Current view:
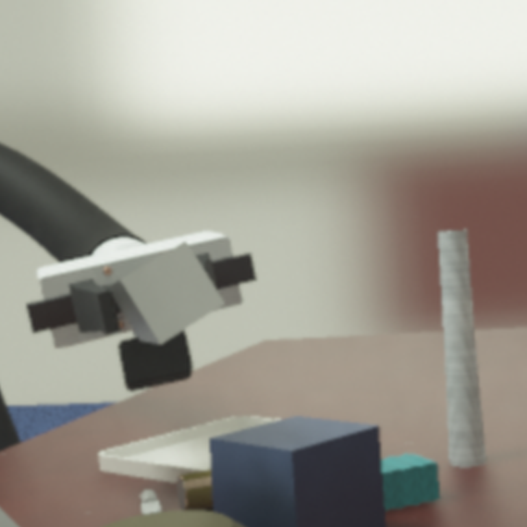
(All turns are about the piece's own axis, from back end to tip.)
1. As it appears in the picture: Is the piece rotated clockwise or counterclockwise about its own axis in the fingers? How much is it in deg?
18.5 deg counterclockwise
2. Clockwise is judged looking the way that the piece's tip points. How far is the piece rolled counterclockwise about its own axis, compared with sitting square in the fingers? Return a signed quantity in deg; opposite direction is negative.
-18.5
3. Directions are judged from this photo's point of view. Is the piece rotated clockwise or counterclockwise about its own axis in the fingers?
Counterclockwise
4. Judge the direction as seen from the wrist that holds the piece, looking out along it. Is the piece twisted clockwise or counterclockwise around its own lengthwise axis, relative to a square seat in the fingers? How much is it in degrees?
18.5 deg clockwise
